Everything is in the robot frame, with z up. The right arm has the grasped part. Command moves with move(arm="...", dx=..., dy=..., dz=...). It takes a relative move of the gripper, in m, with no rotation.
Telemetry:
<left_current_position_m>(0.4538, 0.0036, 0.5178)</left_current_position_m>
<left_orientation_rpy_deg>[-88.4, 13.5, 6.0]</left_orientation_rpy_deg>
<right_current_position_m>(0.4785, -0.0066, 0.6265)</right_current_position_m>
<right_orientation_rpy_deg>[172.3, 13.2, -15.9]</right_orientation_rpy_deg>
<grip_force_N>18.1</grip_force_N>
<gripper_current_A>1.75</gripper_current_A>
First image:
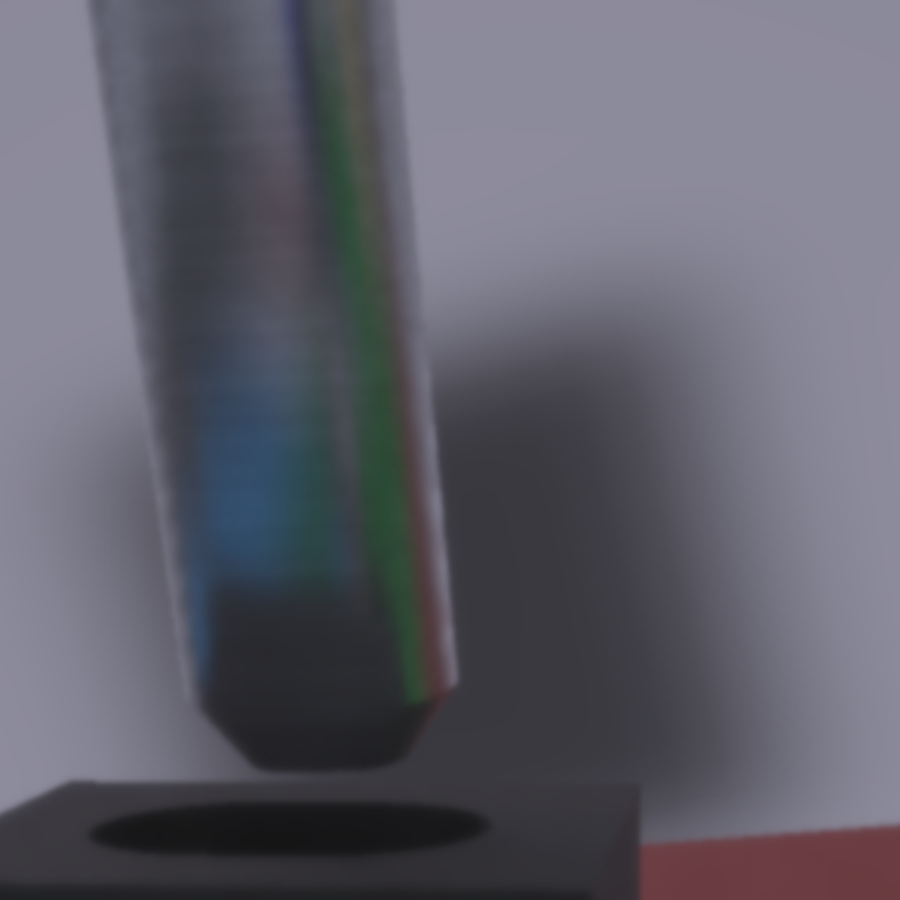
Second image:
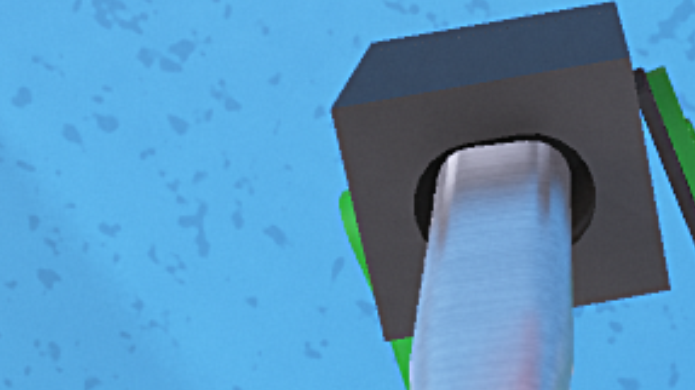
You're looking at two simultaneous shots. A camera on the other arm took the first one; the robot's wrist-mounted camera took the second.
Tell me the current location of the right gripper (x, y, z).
(0.4785, -0.0066, 0.6265)
